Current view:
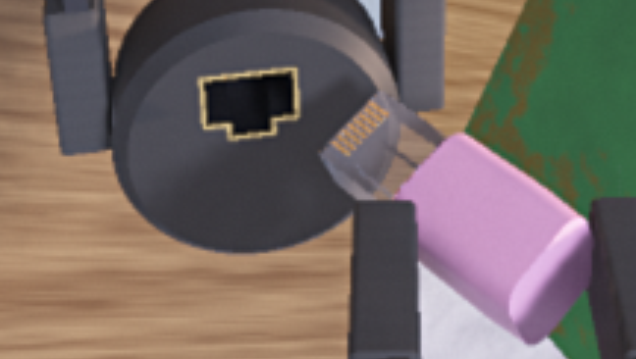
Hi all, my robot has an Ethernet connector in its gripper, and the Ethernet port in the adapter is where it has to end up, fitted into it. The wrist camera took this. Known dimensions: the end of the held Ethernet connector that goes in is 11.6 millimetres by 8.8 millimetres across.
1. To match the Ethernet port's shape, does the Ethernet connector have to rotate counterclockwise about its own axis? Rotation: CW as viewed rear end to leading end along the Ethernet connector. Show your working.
Across its leading end, its midline runs from [326, 167] to [387, 104]
Matched to the Ethernet port, that would run from [322, 154] to [390, 117]
So it's rolled about 24° counterclockwise
=> no

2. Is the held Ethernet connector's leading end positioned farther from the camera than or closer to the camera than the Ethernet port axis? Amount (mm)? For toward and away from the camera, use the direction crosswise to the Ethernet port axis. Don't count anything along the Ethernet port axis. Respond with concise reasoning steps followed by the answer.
Leading end at [357, 135], Ethernet port at [249, 98]
Gap along the axis ≈ 10.2 mm
Pushed straight in, it lands at [345, 90]
Its miss has a component of 14.1 px farther from the camera
Scale that way ≈ 6.1 px/mm
Offset = 14.1 / 6.1 = 2.3 mm
=> farther, 2.3 mm

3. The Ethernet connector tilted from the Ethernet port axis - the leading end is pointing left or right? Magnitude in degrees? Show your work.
Leading end at [357, 135]
30 mm back along its center line: [524, 259]
If it were straight, that would be at [401, 302]
The difference has a component of 133.2 px right
At about 8.89 px/mm, that's 133.2 / 8.89 = 15.0 mm
Its rear end leans asin(15.0 / 30) = 30° that way, so its leading end points left
=> left, 30°

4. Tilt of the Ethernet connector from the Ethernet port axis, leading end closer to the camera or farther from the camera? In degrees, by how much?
closer, 5°

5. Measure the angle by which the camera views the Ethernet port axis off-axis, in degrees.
35°

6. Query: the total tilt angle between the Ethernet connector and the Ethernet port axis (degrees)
30°
